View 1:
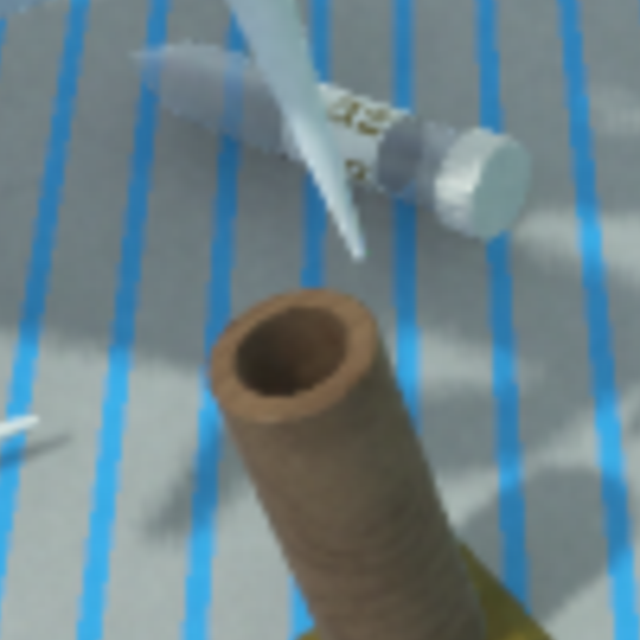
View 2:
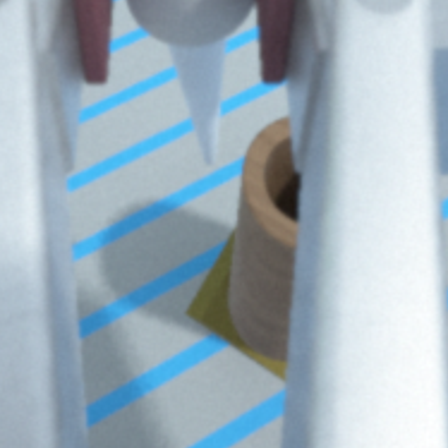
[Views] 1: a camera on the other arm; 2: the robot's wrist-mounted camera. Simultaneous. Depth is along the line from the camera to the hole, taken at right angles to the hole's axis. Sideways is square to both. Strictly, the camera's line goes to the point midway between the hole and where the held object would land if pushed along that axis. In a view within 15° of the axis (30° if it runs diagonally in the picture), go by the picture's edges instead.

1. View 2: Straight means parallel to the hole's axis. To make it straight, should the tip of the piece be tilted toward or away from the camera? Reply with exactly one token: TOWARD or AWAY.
TOWARD
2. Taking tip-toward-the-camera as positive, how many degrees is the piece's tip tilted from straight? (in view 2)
-5 degrees
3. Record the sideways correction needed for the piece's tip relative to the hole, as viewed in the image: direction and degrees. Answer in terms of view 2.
Left, 3°
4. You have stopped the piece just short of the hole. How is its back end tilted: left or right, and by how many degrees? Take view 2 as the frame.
Left, 3°
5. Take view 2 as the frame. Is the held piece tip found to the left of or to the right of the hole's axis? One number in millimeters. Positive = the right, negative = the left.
-15.0
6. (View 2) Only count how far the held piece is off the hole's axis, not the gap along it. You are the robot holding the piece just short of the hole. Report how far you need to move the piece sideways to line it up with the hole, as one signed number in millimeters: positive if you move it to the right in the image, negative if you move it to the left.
+15.0 mm
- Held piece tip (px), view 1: (360, 253)
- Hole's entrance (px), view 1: (291, 351)
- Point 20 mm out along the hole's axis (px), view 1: (242, 229)
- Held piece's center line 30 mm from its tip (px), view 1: (282, 53)
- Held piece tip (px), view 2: (209, 159)
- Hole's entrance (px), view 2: (309, 178)
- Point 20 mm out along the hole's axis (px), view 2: (324, 115)
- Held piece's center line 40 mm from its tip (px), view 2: (196, 34)
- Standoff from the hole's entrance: 1.3 mm
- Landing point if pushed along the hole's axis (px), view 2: (209, 163)
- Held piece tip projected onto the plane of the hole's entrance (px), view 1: (362, 260)
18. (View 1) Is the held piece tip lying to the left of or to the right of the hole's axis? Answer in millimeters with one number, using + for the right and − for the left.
11.4
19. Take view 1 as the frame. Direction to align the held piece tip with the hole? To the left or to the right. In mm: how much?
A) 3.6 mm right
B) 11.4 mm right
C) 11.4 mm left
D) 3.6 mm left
C
